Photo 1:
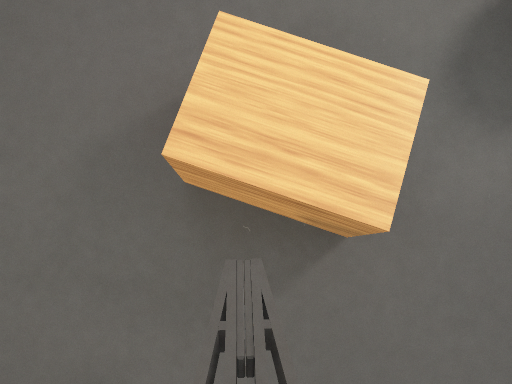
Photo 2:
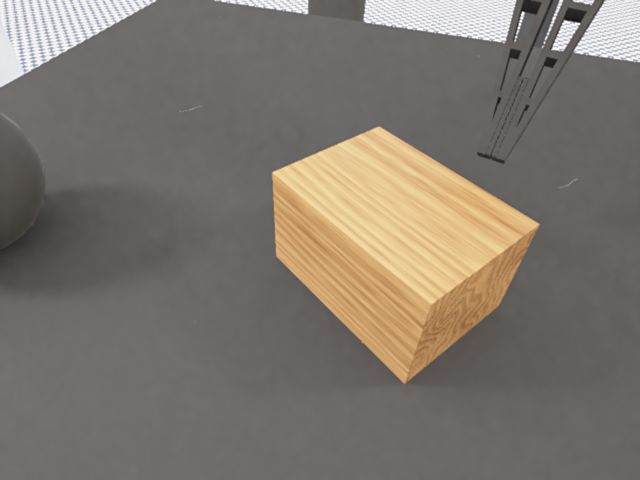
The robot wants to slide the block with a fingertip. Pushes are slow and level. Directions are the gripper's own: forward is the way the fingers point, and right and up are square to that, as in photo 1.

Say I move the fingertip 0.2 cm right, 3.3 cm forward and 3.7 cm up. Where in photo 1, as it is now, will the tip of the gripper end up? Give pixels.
(245, 128)

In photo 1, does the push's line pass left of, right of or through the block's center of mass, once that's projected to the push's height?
Left of it

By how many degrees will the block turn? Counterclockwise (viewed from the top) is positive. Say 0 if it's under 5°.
-22

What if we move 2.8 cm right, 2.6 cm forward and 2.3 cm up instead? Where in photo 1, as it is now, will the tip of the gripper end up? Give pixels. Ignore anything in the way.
(318, 170)

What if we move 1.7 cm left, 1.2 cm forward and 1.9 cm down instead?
(199, 283)

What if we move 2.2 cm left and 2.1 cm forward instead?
(184, 231)

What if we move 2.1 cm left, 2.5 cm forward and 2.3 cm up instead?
(183, 172)

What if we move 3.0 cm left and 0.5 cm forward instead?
(154, 261)
